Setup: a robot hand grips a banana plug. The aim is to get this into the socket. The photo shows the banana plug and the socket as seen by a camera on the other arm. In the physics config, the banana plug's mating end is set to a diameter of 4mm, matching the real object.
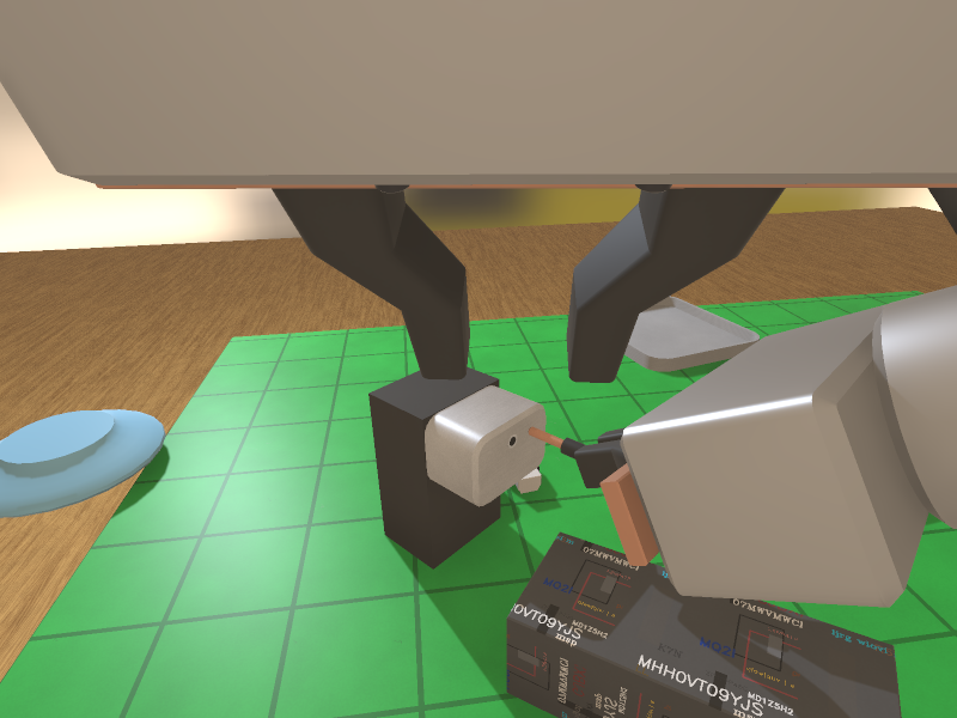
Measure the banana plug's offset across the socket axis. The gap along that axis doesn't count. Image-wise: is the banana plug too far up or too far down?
Too far up

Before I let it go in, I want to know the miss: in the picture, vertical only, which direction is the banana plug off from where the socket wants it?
Up

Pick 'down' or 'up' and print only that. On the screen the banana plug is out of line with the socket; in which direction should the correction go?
down

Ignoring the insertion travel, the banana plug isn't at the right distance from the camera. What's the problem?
It's too far from the camera.
